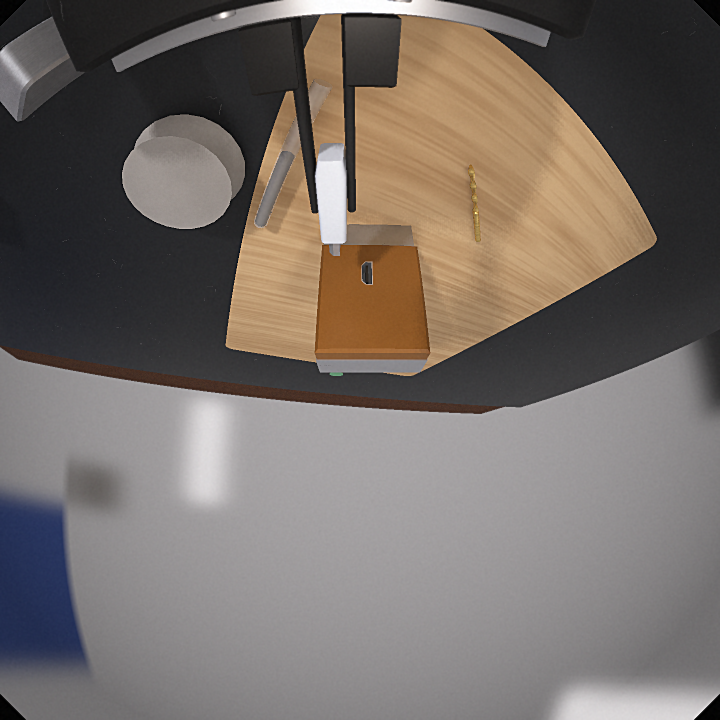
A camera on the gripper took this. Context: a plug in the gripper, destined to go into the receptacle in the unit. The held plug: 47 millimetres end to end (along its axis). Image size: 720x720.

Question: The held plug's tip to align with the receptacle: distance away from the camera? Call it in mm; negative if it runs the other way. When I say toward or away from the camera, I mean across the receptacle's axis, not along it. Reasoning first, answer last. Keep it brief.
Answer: Leading end at [335, 244], receptacle at [367, 272]
Gap along the axis ≈ 29.2 mm
Pushed straight in, it lands at [338, 282]
Its miss has a component of 8.9 px toward the camera
Scale that way ≈ 1.52 px/mm
Offset = 8.9 / 1.52 = 5.9 mm
Final answer: 5.9

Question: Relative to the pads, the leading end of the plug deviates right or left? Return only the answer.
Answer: Left

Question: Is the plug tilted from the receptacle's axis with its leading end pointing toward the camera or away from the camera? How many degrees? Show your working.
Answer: Leading end at [335, 244]
30 mm back along its center line: [332, 190]
If it were straight, that would be at [331, 191]
The difference has a component of 0.8 px away from the camera
At about 1.59 px/mm, that's 0.8 / 1.59 = 0.5 mm
Its rear end leans asin(0.5 / 30) = 1° that way, so its leading end points toward the camera
Final answer: Toward, 1 deg

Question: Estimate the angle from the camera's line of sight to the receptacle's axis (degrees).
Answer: 37 deg

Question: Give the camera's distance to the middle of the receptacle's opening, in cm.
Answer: 16.4 cm
